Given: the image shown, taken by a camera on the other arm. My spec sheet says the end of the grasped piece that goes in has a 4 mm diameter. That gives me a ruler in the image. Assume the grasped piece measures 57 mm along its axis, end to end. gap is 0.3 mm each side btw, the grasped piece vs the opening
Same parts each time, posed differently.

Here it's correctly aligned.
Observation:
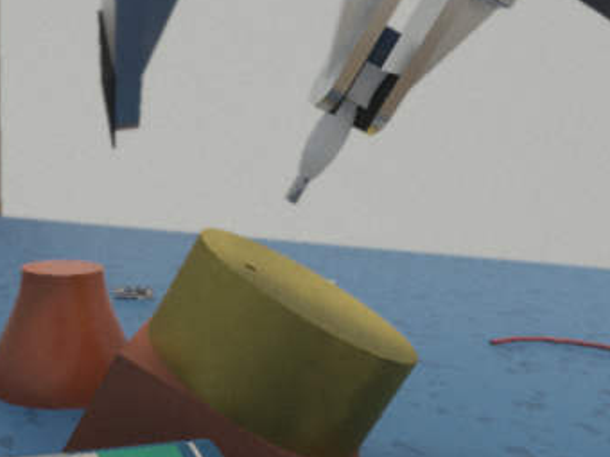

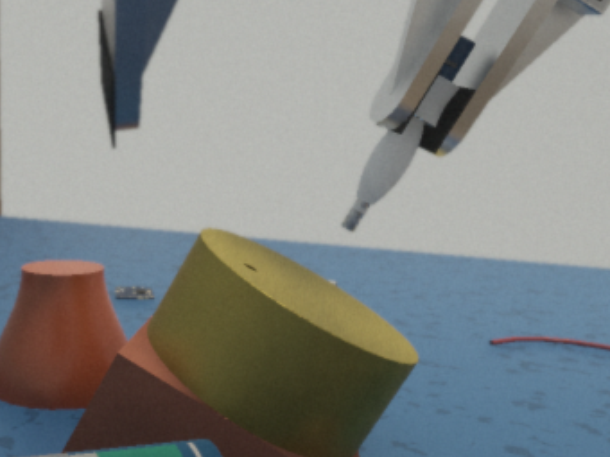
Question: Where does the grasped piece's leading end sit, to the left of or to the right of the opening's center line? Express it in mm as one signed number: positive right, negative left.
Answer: 18
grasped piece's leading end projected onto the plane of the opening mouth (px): x=296, y=309
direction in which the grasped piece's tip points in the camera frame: [-0.47, 0.85, 0.24]

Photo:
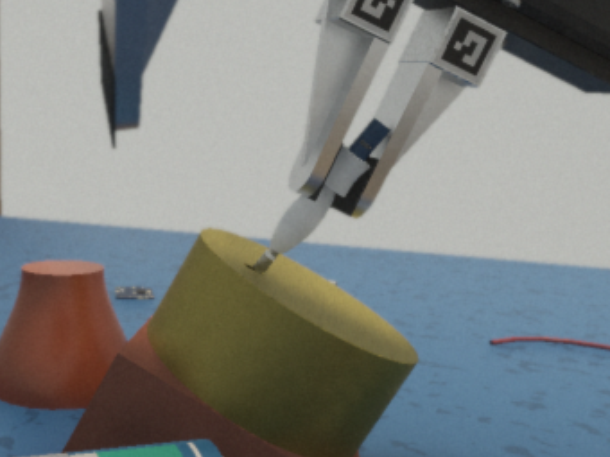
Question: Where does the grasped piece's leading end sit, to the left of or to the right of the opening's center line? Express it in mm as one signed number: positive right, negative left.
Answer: 2
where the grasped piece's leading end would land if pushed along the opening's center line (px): x=257, y=271
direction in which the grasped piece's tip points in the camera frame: [-0.57, 0.75, 0.35]

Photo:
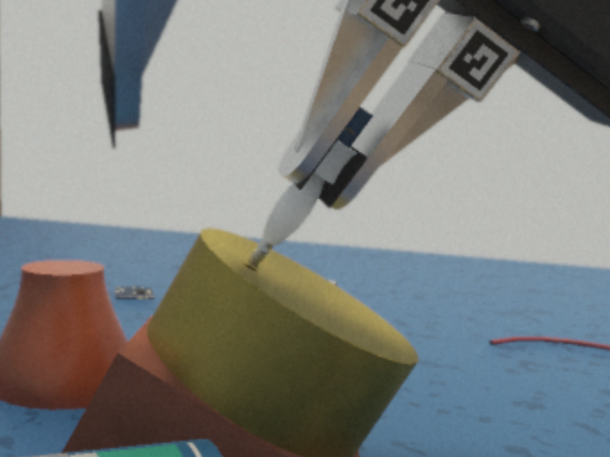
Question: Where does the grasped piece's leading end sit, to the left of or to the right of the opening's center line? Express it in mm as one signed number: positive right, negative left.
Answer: 0
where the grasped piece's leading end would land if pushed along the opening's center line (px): x=250, y=267
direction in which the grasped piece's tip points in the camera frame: [-0.54, 0.80, 0.27]

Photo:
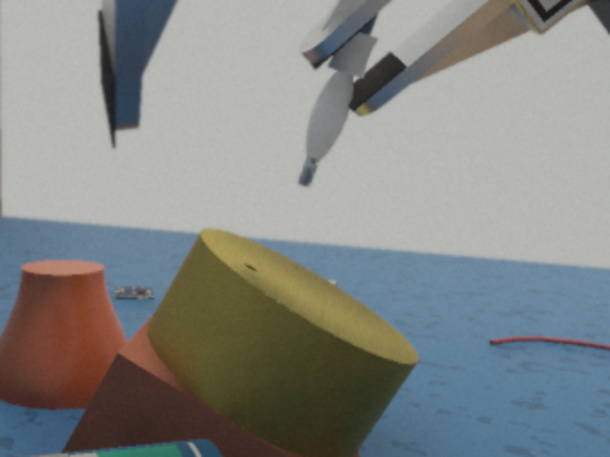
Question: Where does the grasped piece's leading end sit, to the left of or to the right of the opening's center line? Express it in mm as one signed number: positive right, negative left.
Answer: 1
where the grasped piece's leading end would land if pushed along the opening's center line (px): x=252, y=270
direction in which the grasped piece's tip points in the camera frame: [-0.28, 0.91, 0.31]

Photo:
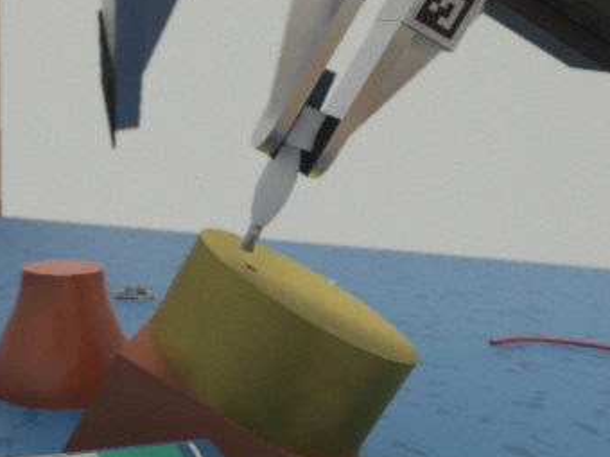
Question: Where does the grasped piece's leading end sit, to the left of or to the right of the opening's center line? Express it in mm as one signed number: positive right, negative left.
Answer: -4
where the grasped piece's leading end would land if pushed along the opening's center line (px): x=237, y=265
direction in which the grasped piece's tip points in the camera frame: [-0.36, 0.90, 0.26]

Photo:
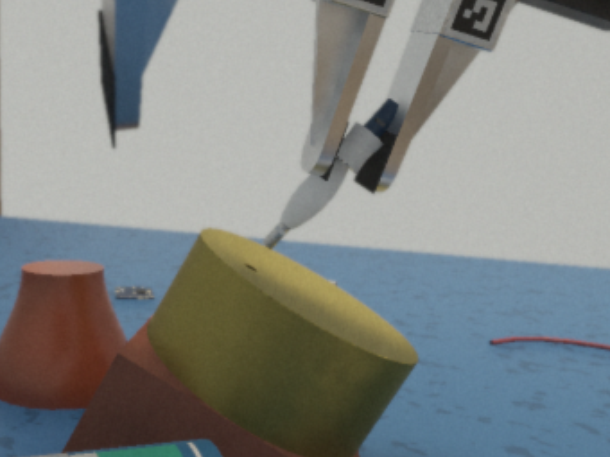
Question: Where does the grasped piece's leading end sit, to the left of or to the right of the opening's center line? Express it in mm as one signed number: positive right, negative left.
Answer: 1
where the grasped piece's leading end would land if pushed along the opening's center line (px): x=253, y=268
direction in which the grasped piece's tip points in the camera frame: [-0.65, 0.74, 0.17]

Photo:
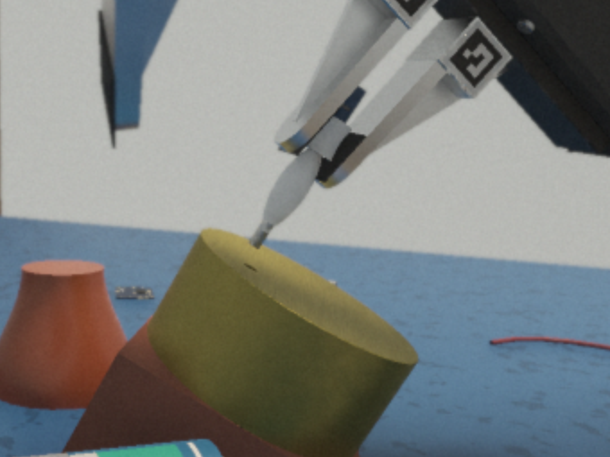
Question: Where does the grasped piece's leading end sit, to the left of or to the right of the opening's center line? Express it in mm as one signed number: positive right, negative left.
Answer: -3
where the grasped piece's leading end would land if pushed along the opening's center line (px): x=243, y=262
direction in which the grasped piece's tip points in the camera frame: [-0.52, 0.83, 0.19]
